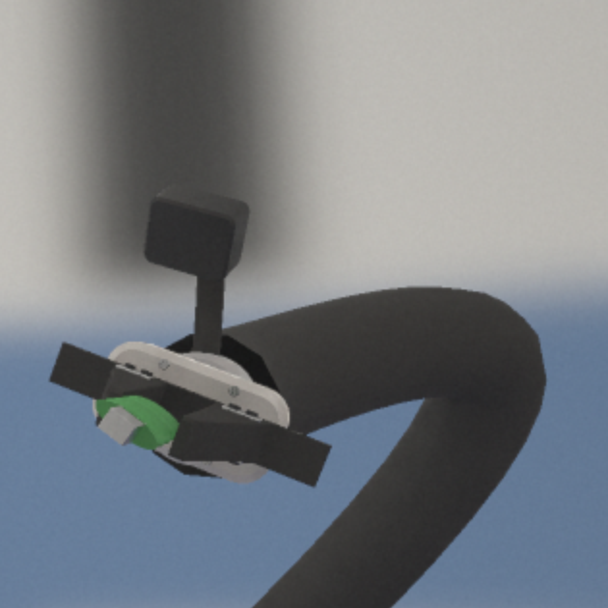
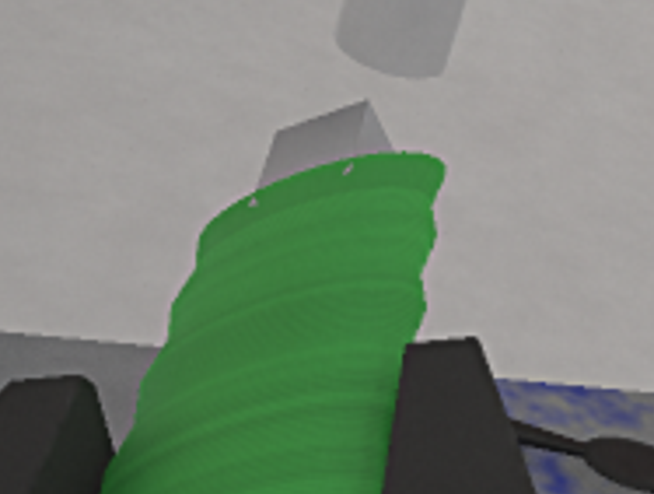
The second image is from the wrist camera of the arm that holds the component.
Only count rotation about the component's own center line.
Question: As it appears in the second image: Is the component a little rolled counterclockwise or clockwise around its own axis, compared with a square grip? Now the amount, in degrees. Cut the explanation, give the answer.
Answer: Counterclockwise, 15°
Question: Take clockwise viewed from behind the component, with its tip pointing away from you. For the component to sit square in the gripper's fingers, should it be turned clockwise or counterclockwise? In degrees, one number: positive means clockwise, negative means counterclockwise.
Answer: +15
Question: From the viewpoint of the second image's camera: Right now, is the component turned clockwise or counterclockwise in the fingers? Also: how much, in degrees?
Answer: Counterclockwise, 15°
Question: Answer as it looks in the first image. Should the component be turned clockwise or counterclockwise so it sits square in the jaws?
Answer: Counterclockwise
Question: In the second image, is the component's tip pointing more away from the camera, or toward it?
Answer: Away
